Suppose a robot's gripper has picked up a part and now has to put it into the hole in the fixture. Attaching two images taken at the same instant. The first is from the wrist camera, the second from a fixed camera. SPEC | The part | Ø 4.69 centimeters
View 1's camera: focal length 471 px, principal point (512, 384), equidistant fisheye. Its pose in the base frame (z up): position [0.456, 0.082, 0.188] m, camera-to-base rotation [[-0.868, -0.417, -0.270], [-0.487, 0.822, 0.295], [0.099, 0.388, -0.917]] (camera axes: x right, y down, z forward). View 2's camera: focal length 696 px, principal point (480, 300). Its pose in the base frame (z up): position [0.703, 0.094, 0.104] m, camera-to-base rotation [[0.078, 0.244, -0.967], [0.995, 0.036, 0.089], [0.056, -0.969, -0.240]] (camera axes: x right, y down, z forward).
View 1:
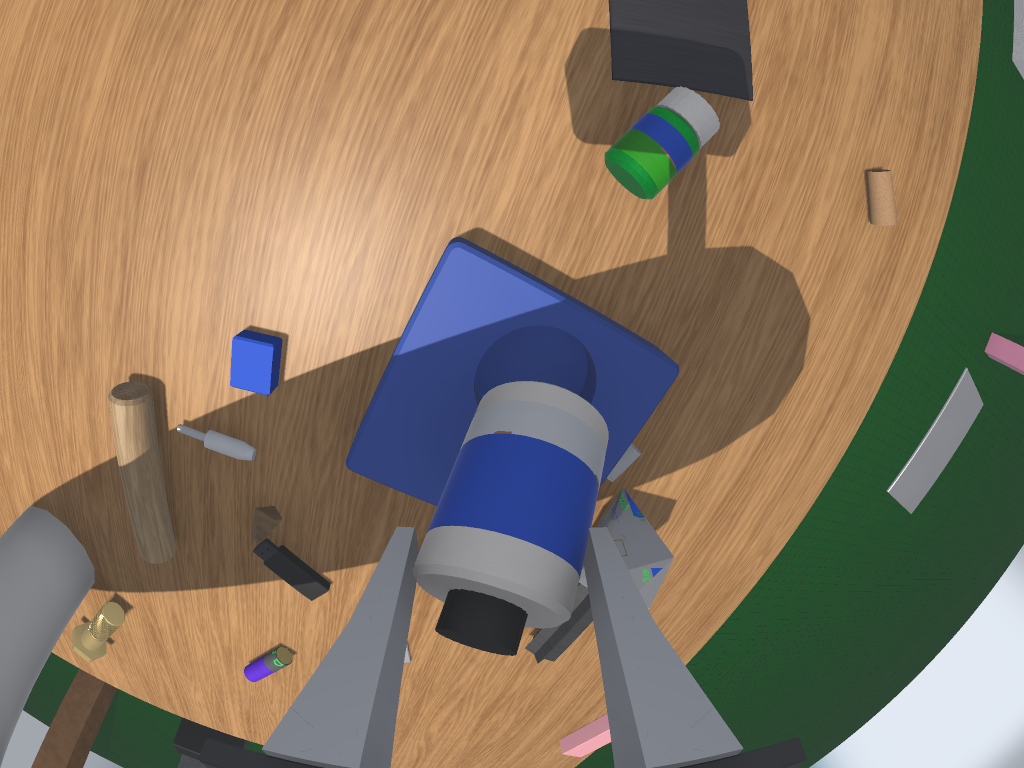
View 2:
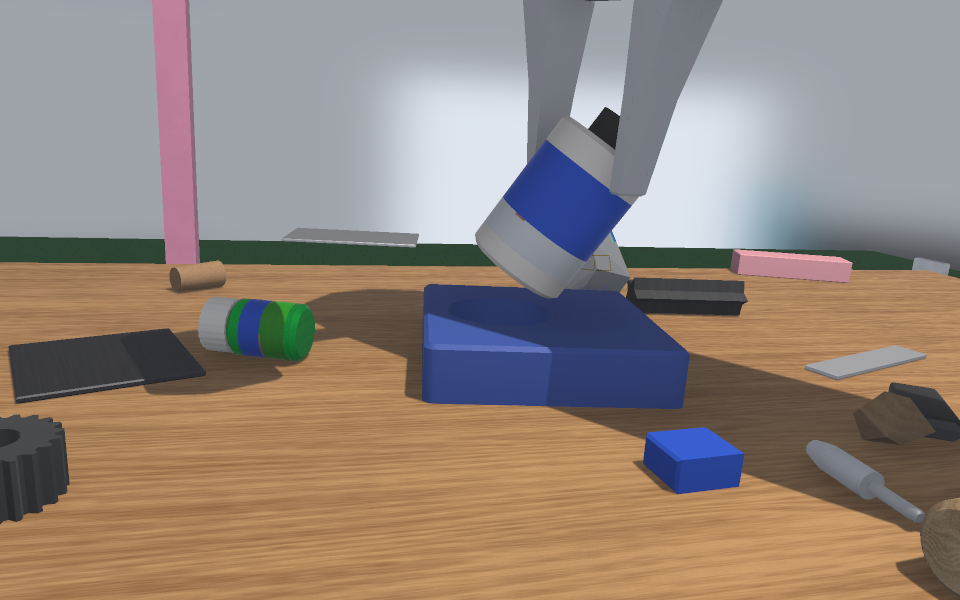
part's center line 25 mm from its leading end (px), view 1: (525, 483)
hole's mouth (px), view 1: (536, 385)
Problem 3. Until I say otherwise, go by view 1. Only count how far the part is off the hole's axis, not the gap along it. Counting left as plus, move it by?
-2.2 mm
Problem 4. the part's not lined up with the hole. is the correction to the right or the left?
to the right
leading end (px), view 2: (514, 268)
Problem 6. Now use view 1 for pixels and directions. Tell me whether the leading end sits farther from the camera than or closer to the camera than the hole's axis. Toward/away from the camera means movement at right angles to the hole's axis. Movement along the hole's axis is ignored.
farther
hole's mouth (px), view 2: (500, 310)
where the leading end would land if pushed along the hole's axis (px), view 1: (535, 399)
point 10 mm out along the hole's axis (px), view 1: (540, 396)
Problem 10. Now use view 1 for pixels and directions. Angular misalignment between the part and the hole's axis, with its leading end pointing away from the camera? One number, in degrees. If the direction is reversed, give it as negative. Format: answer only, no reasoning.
-18.8
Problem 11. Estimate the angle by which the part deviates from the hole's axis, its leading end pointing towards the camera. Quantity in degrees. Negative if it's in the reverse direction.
18.8
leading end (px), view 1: (543, 423)
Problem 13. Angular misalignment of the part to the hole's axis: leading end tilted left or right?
right
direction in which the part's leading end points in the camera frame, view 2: [-0.59, 0.76, 0.25]
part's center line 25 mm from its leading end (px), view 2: (548, 224)
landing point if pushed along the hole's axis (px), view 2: (511, 309)
